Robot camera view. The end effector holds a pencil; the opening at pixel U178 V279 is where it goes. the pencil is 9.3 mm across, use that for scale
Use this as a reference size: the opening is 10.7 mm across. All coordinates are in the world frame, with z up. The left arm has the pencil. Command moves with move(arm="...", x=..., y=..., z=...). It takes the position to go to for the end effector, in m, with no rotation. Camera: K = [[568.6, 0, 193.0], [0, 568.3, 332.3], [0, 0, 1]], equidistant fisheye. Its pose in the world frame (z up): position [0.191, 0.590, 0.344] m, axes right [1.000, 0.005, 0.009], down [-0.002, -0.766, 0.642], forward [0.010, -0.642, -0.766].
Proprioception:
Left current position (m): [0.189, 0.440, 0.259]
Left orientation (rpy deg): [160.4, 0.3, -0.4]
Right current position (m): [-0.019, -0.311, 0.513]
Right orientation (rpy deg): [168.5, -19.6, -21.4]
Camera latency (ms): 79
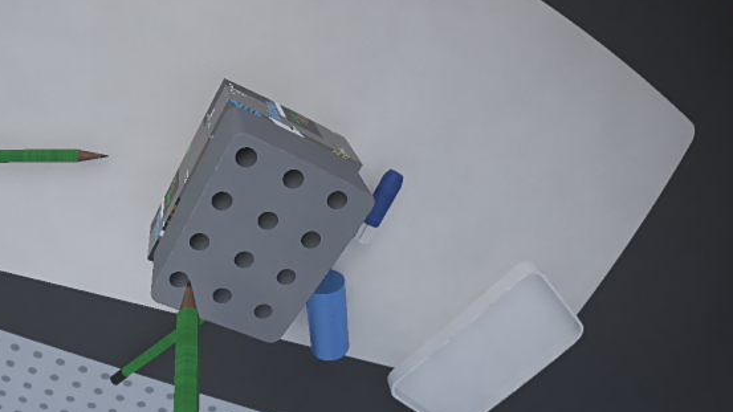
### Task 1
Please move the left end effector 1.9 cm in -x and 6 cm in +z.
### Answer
move(arm="left", x=0.170, y=0.440, z=0.319)

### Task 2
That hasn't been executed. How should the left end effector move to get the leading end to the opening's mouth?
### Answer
move(arm="left", x=0.184, y=0.398, z=0.197)
